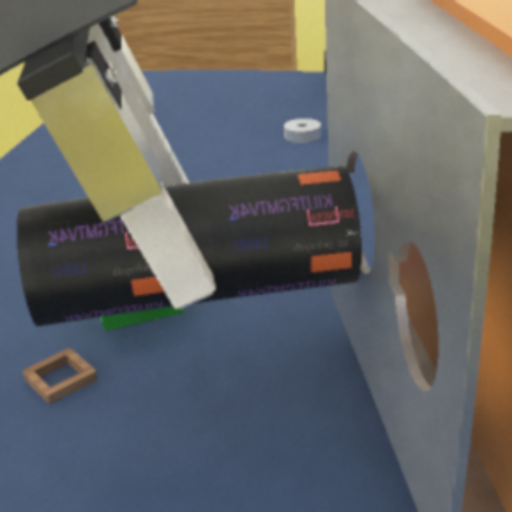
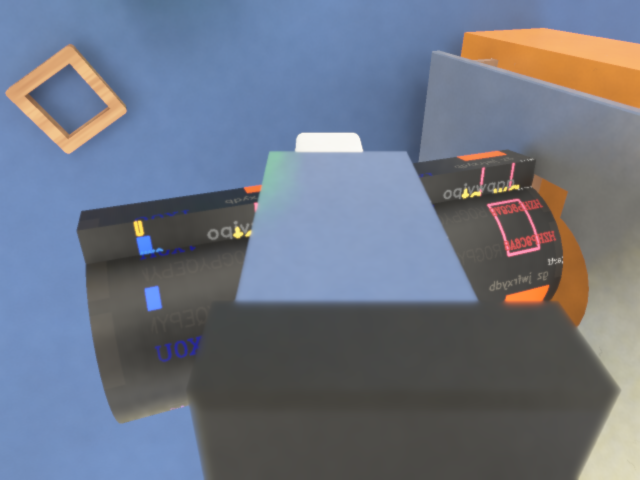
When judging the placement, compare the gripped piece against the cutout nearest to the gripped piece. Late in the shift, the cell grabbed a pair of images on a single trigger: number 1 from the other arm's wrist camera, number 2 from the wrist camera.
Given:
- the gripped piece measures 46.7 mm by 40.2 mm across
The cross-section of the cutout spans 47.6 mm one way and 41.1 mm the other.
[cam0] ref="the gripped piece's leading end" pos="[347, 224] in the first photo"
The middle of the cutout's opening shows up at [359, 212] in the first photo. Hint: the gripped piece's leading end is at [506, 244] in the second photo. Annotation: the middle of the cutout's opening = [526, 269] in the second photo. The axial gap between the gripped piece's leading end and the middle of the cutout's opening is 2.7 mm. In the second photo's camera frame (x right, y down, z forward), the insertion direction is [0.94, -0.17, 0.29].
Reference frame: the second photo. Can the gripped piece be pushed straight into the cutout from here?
Not yet. Roll the gripped piece 5.0° clockwise, as seen from its tail end. Move the gripped piece 8.3 mm down in the image and 1.7 mm towards the camera. Then guide it straight in.

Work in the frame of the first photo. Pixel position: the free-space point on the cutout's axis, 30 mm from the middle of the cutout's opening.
[268, 222]

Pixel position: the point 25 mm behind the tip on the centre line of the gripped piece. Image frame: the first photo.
[274, 232]

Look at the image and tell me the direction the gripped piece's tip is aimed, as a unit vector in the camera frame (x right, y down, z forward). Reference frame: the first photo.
[0.98, -0.14, 0.11]

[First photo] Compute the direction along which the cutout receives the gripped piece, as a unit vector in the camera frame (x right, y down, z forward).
[0.98, -0.14, 0.11]

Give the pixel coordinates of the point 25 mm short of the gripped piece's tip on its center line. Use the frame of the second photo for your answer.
[430, 260]

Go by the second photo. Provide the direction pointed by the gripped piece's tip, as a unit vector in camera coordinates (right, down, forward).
[0.94, -0.17, 0.29]

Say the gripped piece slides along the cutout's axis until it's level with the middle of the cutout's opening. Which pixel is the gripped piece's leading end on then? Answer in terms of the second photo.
[514, 242]

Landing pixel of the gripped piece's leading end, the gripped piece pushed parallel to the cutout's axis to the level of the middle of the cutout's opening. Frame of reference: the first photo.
[355, 223]
